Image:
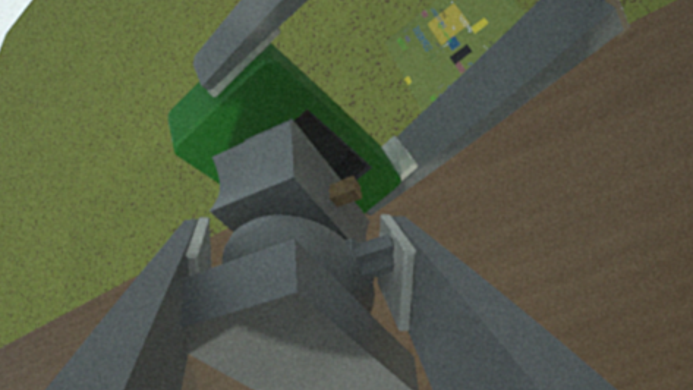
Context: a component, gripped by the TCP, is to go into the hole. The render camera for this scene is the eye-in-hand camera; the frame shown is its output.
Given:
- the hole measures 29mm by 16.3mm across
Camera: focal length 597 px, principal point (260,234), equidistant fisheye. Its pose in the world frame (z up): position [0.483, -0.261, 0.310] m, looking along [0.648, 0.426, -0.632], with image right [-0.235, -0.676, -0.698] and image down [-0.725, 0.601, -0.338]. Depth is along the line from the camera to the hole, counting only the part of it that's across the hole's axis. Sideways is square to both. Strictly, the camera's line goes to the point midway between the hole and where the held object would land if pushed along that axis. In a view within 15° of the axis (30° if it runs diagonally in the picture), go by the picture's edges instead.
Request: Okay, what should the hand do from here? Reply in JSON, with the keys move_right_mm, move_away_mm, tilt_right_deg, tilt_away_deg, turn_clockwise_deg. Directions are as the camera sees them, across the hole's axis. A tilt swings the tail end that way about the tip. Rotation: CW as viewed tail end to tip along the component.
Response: {"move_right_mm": 5.1, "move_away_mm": 16.2, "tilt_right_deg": 15, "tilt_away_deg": -5, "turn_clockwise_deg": -9}

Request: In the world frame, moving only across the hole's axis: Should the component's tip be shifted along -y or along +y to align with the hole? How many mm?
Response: +y, 1.9 mm

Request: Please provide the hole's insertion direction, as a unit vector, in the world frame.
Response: [1.00, 0.04, -0.05]

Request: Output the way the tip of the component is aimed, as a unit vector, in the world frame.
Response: [0.97, -0.24, -0.09]

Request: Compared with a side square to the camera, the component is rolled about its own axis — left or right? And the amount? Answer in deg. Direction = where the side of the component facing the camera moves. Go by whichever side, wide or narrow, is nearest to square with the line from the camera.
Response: left, 27 deg

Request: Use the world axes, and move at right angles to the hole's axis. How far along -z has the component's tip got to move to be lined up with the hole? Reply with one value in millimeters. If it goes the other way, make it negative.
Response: 16.8

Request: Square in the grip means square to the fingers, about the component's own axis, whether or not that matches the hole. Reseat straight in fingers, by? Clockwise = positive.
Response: +31°

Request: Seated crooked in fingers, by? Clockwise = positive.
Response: -31°
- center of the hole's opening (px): (317,160)
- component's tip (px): (295,160)
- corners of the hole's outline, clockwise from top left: (261,153), (306,112), (368,167), (326,202)
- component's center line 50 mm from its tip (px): (305,354)
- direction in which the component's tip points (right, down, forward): [-0.01, -0.81, 0.58]
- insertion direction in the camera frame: [-0.23, -0.68, 0.70]
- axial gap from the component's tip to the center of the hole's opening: 14.8 mm
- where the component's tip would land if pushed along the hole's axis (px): (279,126)
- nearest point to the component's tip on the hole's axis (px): (334,194)
